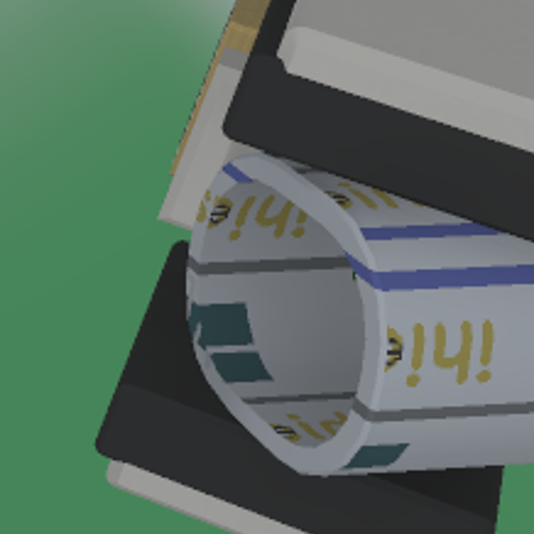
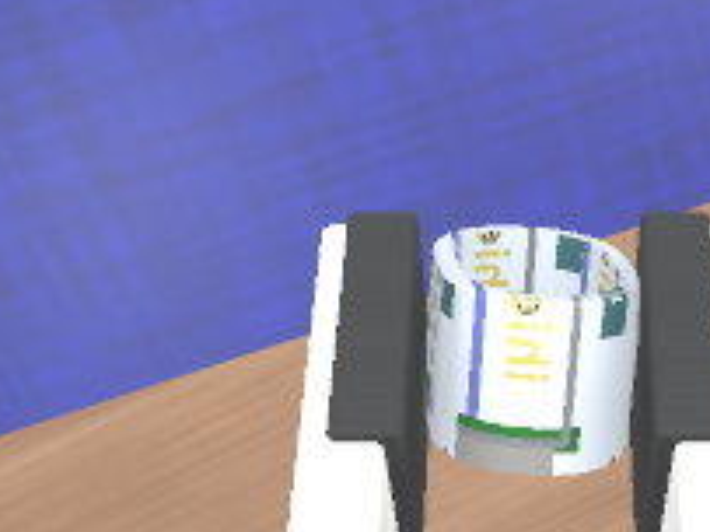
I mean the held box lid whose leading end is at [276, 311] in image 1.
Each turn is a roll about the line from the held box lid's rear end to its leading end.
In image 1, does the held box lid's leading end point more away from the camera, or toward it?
Toward

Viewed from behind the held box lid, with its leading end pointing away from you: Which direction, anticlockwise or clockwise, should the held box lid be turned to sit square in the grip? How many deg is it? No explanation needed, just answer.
Anticlockwise, 10 degrees

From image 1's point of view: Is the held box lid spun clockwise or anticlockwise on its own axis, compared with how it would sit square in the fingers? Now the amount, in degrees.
Anticlockwise, 10 degrees

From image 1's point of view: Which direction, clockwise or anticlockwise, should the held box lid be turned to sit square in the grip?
Clockwise
